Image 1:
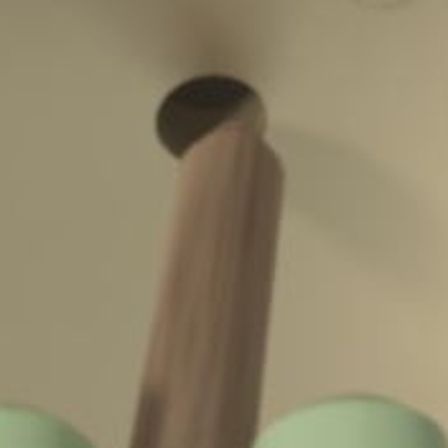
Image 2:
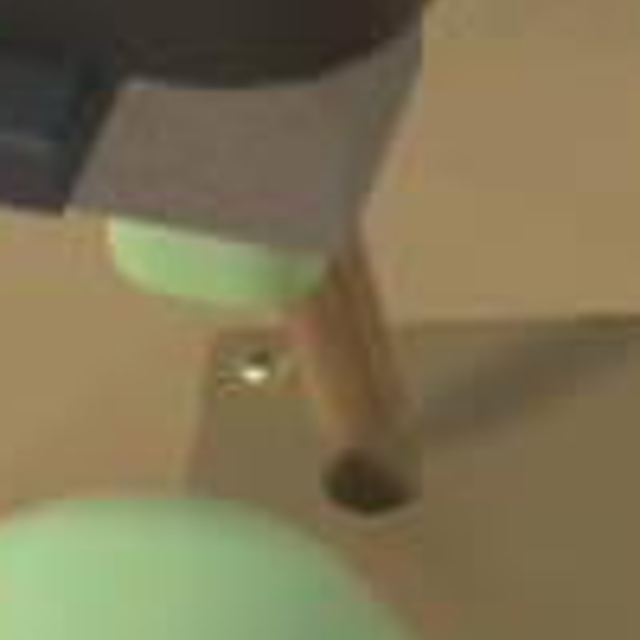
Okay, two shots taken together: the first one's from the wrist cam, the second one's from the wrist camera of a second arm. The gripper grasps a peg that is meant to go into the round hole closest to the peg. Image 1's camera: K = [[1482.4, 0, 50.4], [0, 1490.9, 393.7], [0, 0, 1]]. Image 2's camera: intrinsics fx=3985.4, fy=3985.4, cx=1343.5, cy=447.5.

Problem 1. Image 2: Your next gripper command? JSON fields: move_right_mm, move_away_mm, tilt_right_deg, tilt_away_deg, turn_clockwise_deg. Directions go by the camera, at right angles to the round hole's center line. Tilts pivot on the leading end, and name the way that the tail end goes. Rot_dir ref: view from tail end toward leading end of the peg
{"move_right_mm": -0.3, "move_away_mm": -1.9, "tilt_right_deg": 2, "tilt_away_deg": 7, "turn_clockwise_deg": 0}
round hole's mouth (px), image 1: (211, 122)
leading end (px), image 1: (237, 136)
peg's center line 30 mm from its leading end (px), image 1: (194, 437)
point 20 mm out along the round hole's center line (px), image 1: (221, 301)
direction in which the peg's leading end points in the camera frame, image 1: [0.17, -0.73, 0.66]
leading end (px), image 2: (371, 437)
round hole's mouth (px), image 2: (375, 476)
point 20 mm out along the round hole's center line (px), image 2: (335, 298)
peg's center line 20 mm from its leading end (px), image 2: (324, 282)
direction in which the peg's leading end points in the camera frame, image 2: [-0.01, 0.60, 0.80]
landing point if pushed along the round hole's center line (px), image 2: (375, 459)
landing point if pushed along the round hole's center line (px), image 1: (235, 116)
